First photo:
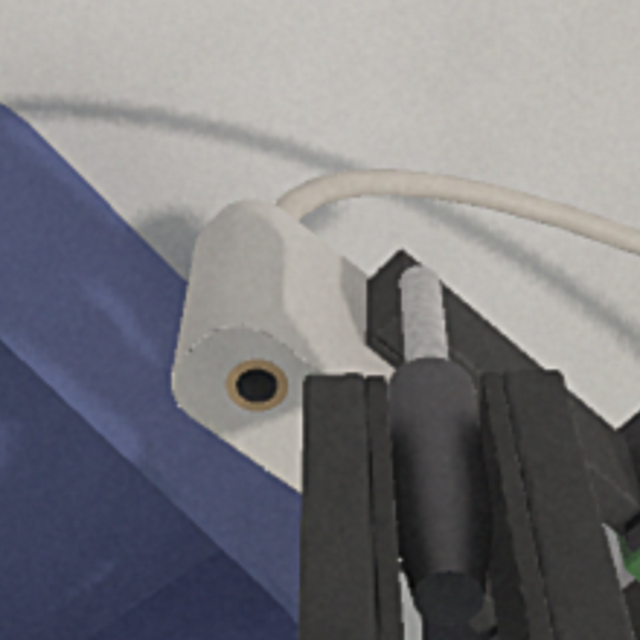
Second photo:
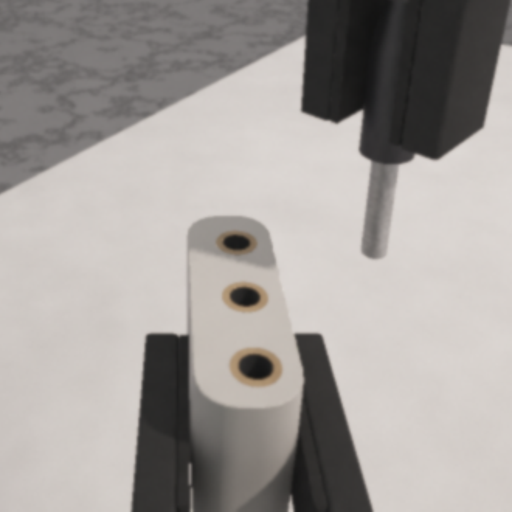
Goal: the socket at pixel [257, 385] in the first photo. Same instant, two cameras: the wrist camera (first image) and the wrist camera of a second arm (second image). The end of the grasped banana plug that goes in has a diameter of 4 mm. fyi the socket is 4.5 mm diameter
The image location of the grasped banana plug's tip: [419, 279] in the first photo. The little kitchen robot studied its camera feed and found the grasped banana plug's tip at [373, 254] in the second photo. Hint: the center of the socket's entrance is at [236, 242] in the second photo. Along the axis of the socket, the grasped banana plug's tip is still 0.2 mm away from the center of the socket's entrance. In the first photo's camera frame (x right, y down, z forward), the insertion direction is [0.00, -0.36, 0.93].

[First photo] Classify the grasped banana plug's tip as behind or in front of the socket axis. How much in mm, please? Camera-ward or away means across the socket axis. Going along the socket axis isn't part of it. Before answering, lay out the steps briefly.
The first photo: tip at [419, 279], socket at [257, 385]
The second photo: tip at [373, 254], socket at [236, 242]
Let g be the gap along the axis, d the offset away from the first photo's camera, and s the offset to the right in the first photo
s ≈ 17.1 mm
In the first photo it looks -11.4 mm out along the axis: 0.62 g + 0.78 d - 0.08 s = -11.4
In the second photo it looks -0.7 mm out along the axis: 0.82 g - 0.43 d - 0.38 s = -0.7
Solving: g = 0.2 mm, d = -13.0 mm
=> In front, 13.0 mm

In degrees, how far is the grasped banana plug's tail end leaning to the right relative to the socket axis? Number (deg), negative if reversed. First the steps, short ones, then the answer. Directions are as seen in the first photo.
Tip at [419, 279]
30 mm back along its center line: [438, 491]
If it were straight, that would be at [447, 491]
The difference has a component of 8.4 px to the left
At about 12.59 px/mm, that's 8.4 / 12.59 = 0.7 mm
Its tail end leans asin(0.7 / 30) = 1° that way, so its tip points to the right
=> -1
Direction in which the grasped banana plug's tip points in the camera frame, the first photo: [0.03, -0.36, 0.93]
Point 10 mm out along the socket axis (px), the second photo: [238, 189]
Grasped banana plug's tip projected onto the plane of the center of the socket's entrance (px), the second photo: [373, 255]
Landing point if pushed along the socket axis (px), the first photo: [419, 278]

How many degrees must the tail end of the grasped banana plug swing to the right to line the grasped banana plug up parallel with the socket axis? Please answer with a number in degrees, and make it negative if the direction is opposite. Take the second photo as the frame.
1
